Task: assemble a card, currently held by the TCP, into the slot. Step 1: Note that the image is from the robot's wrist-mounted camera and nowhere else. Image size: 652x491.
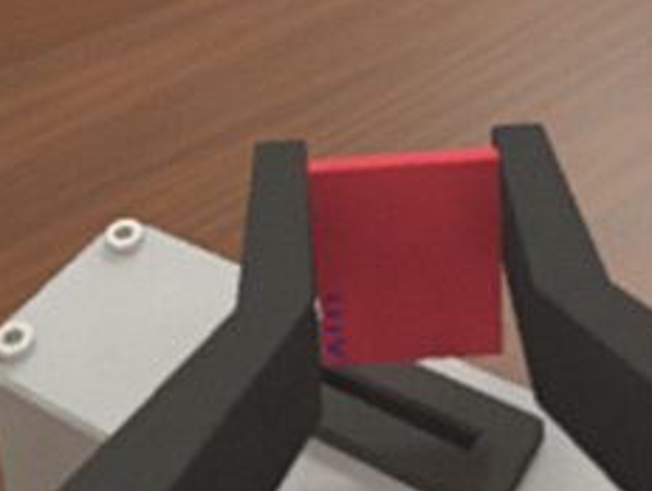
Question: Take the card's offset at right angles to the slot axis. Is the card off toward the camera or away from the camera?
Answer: away from the camera
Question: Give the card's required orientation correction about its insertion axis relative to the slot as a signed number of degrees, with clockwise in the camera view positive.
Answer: 35°
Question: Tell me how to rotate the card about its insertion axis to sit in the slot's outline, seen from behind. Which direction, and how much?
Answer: Clockwise, 35 degrees
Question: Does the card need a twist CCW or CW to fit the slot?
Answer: It needs a 35° twist CW.
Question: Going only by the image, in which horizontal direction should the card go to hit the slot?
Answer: Leftward
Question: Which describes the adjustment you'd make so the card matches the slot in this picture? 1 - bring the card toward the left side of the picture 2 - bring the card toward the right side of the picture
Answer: 1
